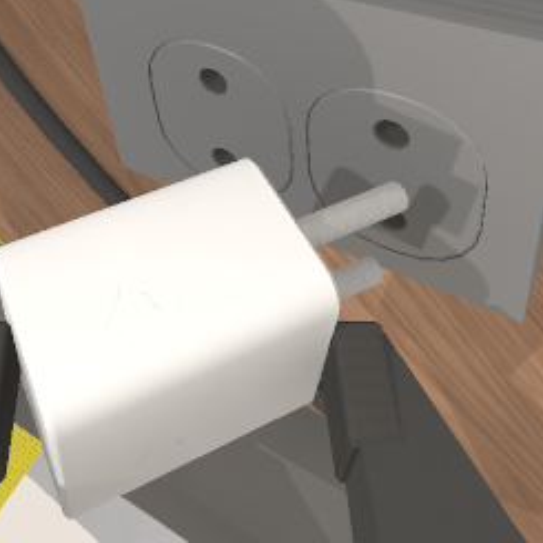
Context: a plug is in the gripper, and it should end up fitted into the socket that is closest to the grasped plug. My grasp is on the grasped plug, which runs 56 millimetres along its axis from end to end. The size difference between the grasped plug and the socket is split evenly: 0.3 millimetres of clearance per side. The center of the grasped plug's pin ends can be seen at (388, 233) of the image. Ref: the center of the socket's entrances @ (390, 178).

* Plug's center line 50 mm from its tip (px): (74, 366)
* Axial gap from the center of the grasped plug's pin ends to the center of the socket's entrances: 7.8 mm
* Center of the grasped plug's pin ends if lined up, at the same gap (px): (372, 213)
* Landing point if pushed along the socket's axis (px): (405, 197)
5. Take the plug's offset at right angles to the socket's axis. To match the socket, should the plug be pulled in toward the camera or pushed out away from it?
Pulled in
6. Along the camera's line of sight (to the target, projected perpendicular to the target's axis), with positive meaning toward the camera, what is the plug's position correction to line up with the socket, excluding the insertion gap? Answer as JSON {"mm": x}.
{"mm": 2.3}
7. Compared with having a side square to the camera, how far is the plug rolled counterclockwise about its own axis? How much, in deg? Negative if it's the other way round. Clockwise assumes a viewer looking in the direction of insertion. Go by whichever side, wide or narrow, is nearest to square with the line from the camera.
26
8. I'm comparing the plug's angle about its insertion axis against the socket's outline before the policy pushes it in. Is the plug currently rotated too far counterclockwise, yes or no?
No.
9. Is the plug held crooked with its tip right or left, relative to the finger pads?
Right
